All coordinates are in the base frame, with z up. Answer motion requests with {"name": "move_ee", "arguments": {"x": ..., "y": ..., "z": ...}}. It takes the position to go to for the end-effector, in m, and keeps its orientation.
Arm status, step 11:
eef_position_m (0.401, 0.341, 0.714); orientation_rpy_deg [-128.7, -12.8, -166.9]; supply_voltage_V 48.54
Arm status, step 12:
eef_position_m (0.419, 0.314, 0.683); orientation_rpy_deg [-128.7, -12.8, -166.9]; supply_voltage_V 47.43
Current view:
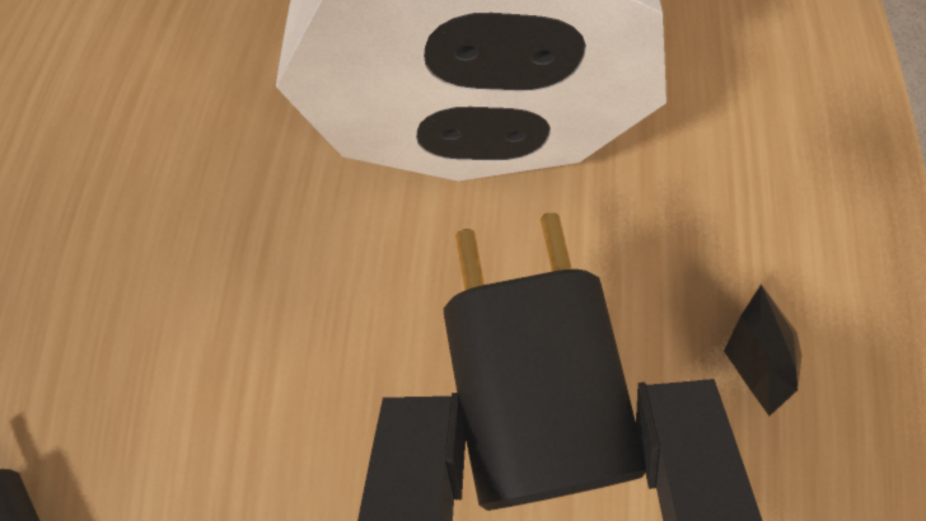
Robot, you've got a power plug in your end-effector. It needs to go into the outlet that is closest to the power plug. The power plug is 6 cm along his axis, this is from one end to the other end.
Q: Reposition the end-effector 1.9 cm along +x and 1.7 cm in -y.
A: {"name": "move_ee", "arguments": {"x": 0.438, "y": 0.297, "z": 0.683}}
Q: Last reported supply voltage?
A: 47.43 V
